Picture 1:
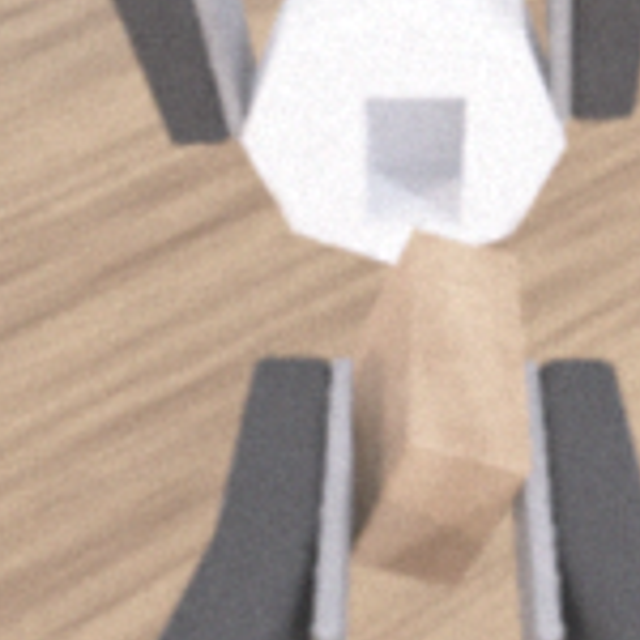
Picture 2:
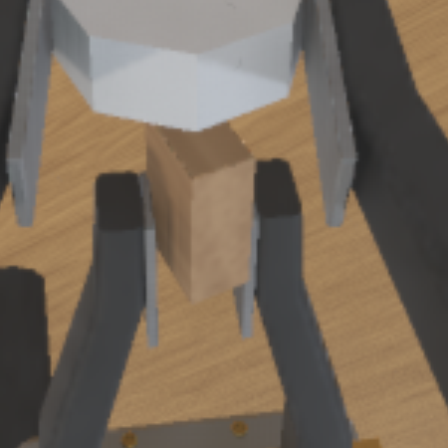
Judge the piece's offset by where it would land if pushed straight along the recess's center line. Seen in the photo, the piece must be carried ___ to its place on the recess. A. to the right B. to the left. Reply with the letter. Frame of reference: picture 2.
B
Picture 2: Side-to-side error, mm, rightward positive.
2 mm
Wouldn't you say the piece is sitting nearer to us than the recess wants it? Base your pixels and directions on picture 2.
No
